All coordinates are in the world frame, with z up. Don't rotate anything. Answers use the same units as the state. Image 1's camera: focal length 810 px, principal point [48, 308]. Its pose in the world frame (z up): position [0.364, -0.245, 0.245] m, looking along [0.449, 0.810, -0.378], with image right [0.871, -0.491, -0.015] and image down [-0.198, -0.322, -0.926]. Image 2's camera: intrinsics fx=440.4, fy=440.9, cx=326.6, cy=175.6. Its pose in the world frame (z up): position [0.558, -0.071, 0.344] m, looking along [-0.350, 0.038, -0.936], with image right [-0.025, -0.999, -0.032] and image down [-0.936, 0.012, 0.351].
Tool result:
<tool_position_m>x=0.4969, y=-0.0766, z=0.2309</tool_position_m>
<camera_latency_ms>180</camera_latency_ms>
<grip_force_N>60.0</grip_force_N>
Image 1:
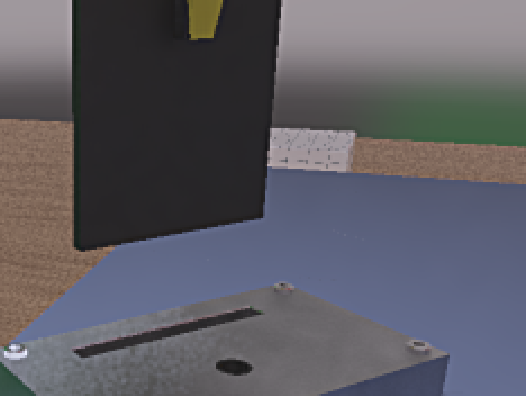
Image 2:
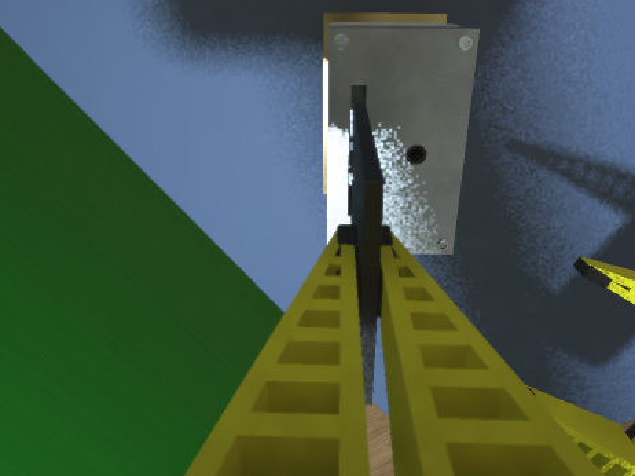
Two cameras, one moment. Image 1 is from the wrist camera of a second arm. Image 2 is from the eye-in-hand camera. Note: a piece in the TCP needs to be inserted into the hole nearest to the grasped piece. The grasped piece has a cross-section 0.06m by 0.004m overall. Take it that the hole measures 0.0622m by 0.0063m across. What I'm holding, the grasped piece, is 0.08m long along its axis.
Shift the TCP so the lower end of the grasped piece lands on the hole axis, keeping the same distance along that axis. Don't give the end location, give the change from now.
x=0.0007, y=-0.0006, z=0.0000
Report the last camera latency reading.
180 ms
